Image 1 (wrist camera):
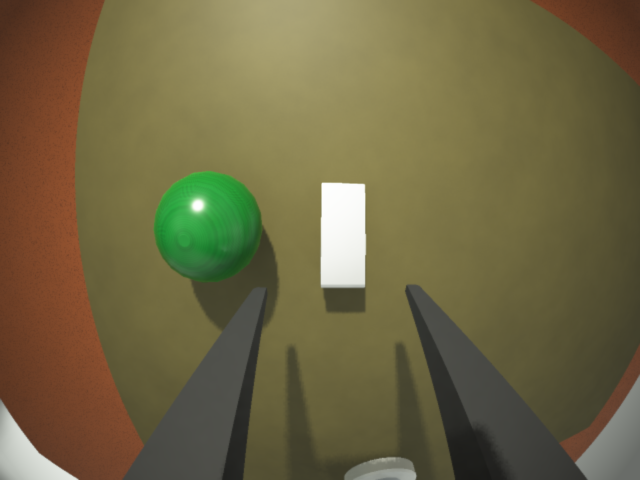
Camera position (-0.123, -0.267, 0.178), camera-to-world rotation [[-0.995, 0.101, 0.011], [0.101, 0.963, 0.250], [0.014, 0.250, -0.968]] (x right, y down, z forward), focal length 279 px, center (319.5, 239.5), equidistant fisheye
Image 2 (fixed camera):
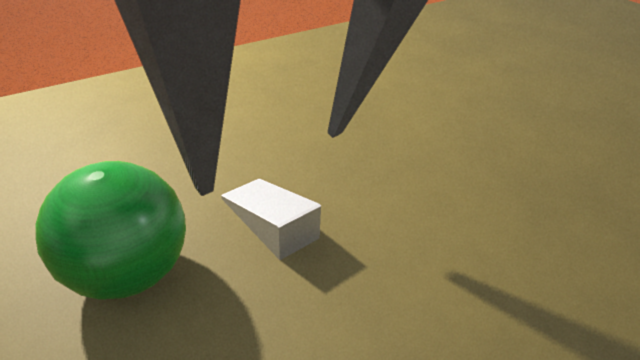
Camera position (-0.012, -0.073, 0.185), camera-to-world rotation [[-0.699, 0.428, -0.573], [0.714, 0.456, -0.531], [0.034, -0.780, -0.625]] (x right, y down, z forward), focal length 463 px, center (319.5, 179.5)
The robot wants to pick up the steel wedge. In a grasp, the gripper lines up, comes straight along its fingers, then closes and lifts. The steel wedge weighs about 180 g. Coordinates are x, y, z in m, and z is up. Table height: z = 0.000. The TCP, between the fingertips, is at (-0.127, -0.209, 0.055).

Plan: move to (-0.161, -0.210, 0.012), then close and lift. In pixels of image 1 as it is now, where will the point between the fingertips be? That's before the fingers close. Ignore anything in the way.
(385, 255)

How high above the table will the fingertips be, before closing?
0.012 m

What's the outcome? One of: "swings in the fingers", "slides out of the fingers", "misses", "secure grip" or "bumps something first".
bumps something first

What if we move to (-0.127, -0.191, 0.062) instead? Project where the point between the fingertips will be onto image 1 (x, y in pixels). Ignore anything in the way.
(341, 328)

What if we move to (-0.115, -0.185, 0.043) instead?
(318, 322)
